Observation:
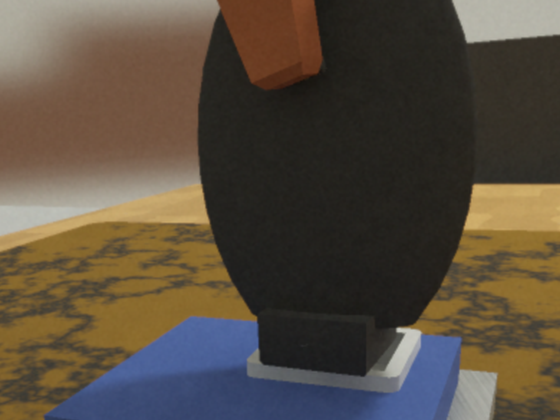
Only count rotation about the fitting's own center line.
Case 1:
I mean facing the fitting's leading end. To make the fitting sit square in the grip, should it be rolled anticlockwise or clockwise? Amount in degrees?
anticlockwise, 7.5 degrees
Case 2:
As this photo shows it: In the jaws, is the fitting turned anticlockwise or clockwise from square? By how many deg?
anticlockwise, 7.5 degrees
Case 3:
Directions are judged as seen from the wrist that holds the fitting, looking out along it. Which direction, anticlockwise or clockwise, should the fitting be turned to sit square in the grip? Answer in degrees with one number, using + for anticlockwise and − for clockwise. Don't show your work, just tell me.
-7.5
